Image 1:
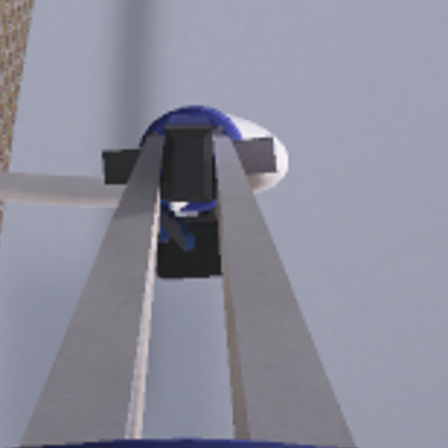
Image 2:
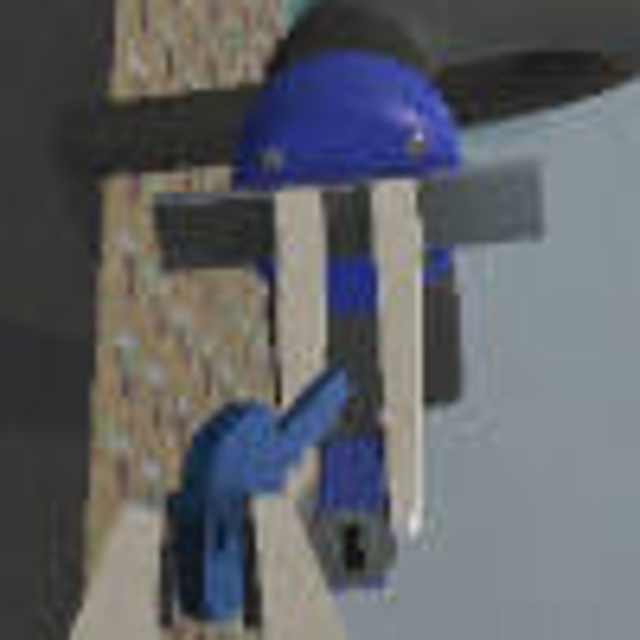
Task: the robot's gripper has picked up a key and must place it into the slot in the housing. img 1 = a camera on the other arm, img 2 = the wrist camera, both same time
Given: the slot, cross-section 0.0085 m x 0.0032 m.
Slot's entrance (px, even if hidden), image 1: (188, 141)
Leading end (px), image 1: (190, 240)
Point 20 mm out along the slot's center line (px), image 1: (188, 135)
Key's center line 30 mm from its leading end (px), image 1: (165, 215)
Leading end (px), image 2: (338, 387)
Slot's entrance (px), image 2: (352, 548)
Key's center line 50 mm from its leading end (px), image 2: (210, 531)
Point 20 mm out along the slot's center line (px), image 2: (349, 601)
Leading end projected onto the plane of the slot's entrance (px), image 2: (340, 368)
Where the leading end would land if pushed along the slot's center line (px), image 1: (190, 249)
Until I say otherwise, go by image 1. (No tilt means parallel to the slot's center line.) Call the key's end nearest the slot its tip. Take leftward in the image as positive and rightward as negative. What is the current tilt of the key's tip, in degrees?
-15°
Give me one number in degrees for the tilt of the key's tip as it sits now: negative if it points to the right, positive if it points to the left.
-15°
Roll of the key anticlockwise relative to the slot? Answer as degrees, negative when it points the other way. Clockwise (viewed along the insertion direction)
-6
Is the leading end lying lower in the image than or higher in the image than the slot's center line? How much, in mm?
Lower, 29 mm
